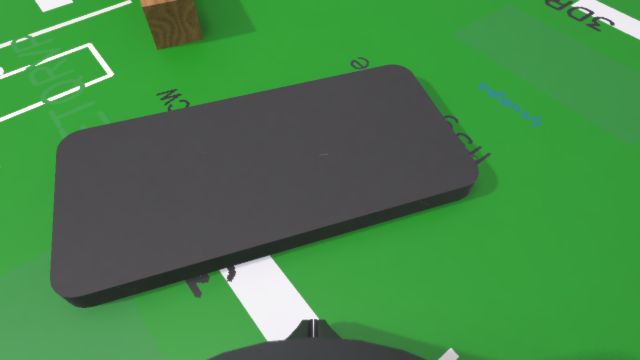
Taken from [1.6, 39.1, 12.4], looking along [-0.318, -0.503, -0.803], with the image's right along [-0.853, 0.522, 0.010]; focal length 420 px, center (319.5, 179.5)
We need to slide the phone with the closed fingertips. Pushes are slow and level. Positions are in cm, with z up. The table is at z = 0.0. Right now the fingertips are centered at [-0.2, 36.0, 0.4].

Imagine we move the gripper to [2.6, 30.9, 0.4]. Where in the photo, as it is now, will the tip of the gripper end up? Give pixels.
[156, 237]

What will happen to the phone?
It slides, and turns clockwise by about 15° (seen from above).
